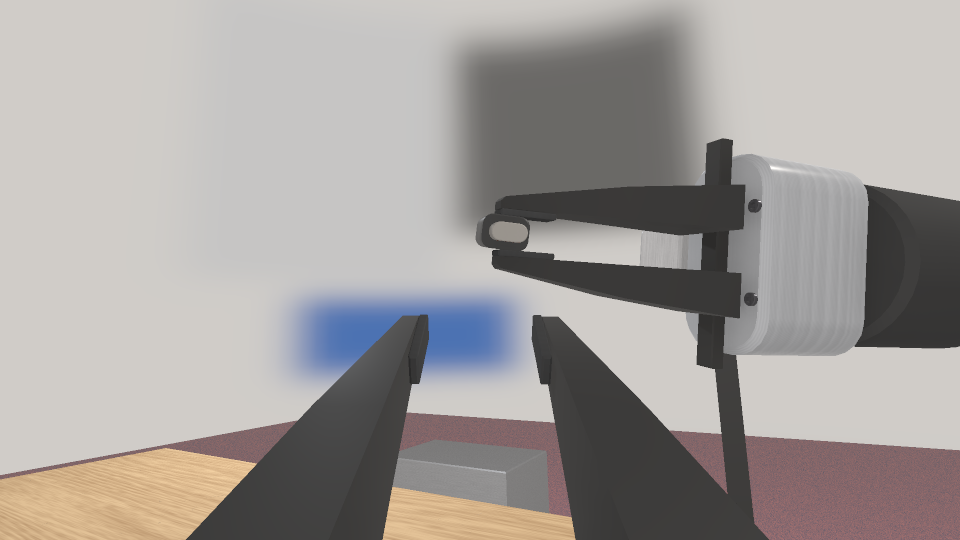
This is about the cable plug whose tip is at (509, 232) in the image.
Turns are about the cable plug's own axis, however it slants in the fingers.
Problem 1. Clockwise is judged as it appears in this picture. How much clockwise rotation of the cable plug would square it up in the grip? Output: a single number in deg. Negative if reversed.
-3.0

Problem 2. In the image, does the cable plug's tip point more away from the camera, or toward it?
Toward
